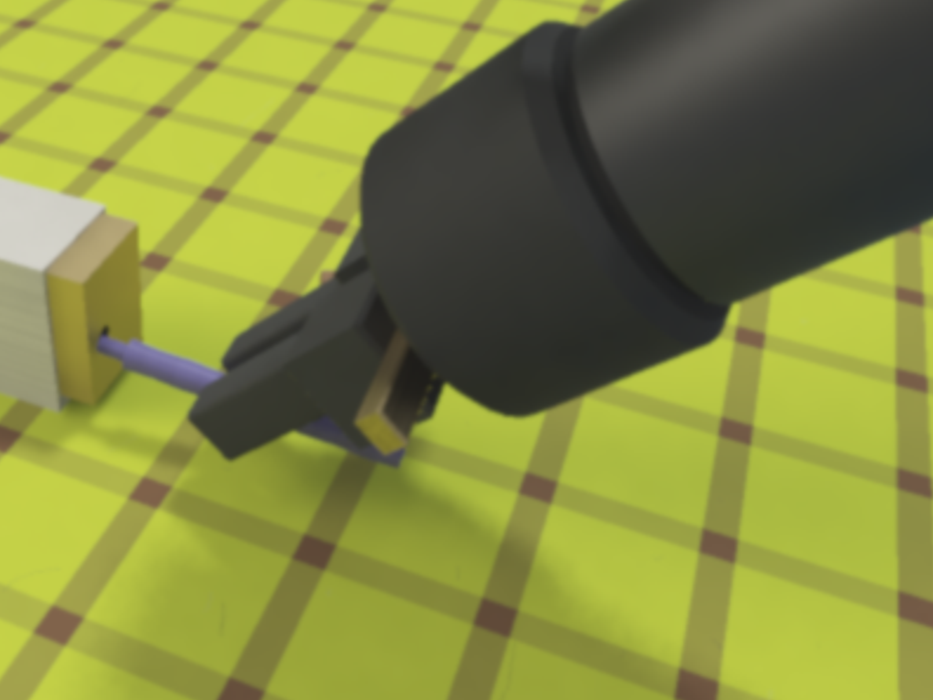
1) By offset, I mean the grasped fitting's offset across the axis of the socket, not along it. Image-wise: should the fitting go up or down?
Up
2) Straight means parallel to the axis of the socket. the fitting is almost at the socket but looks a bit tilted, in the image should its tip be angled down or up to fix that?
its tip should be angled down.
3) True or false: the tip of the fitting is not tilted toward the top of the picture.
False
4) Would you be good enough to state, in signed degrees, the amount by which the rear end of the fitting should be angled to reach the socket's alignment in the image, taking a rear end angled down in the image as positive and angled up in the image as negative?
-3°
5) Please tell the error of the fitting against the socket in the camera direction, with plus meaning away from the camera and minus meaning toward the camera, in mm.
-2.5 mm
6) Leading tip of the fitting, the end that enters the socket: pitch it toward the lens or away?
Away
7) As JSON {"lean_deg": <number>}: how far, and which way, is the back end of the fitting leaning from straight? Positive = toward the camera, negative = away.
{"lean_deg": -5}
